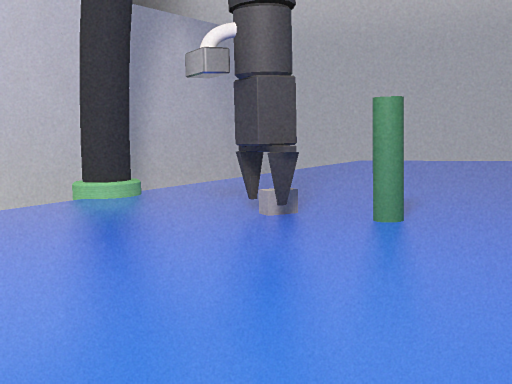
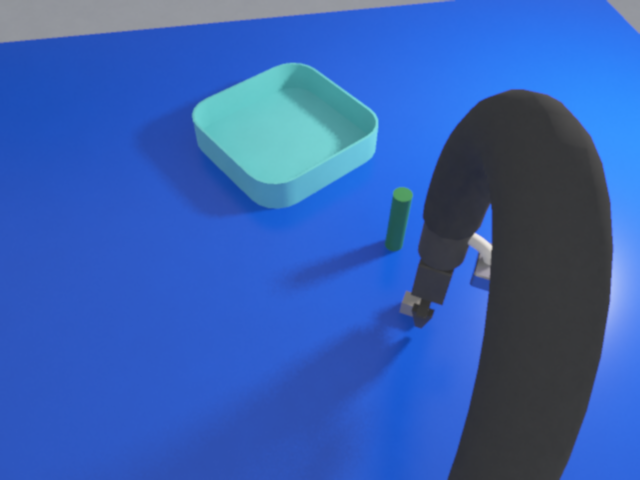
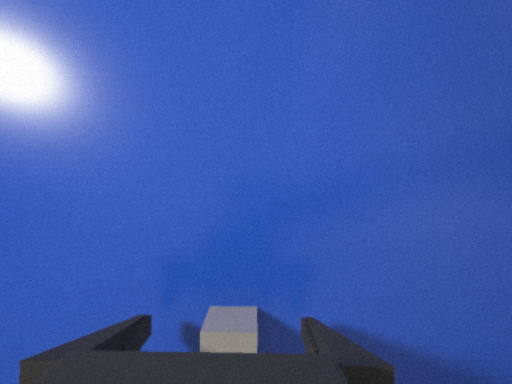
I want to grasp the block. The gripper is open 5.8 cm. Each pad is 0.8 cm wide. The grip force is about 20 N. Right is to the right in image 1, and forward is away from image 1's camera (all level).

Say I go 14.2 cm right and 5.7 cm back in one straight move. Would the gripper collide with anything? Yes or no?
Yes
